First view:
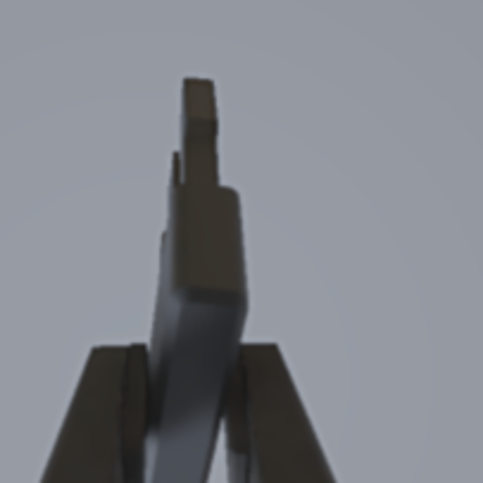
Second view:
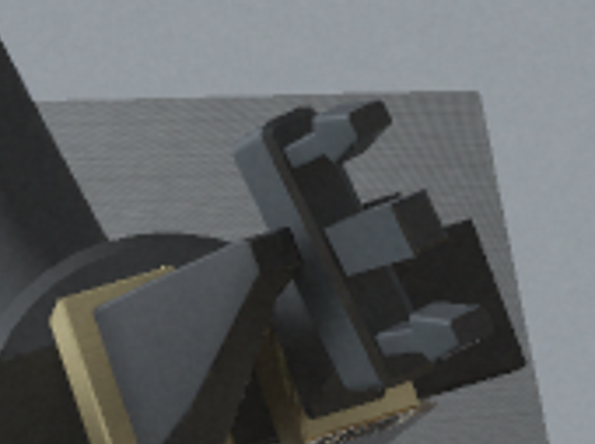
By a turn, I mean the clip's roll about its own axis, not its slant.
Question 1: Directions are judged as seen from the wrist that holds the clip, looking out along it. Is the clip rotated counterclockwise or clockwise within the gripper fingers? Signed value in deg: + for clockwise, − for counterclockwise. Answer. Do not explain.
8.2
